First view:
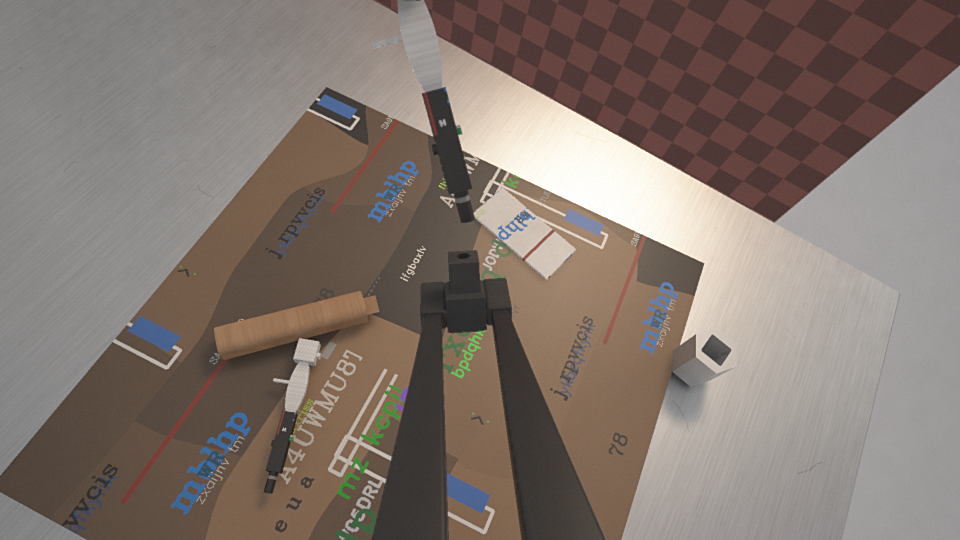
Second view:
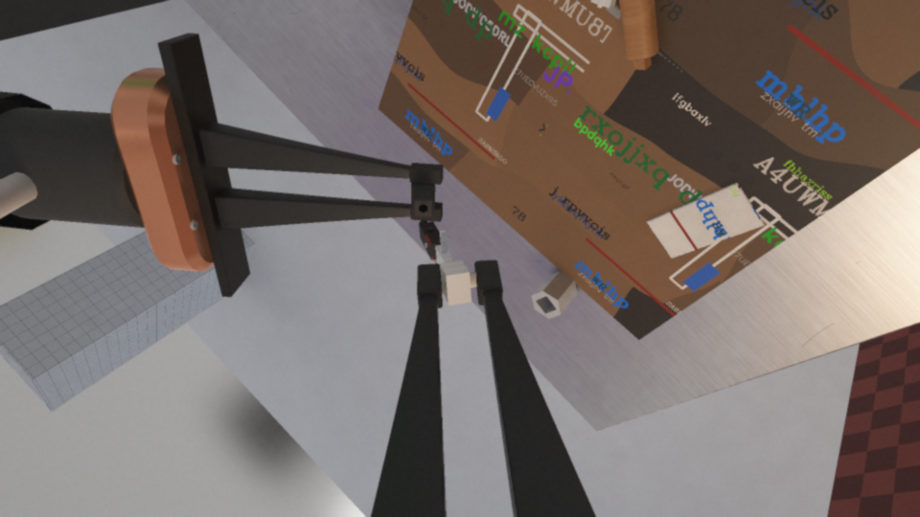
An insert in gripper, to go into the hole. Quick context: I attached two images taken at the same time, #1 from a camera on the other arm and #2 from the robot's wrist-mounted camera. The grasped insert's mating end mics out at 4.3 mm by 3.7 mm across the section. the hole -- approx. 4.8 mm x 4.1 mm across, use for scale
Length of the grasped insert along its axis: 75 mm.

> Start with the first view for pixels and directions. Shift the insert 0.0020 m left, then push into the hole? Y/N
No. Swing the insert's rear end 12° right and 8° toward the camera, pivoting on its tip. Roll it 4° clockwise, as seen from its rear end. Then make that move, and slide it straight in.
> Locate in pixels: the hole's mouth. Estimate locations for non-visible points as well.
x=463, y=255
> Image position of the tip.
x=468, y=221
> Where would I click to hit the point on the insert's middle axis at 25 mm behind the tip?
x=445, y=135
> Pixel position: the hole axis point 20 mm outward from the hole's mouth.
x=459, y=191
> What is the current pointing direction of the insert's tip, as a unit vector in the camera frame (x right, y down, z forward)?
[0.25, 0.92, 0.29]
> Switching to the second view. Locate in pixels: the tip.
x=423, y=223
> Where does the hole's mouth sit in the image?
x=423, y=208
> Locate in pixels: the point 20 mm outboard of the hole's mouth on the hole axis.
x=423, y=229
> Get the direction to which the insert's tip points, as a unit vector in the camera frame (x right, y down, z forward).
[-0.21, -0.34, 0.92]
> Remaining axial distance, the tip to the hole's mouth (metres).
0.0110 m
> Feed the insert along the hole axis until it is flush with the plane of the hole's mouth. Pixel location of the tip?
x=423, y=212
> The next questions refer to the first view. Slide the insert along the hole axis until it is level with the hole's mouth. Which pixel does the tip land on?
x=469, y=255
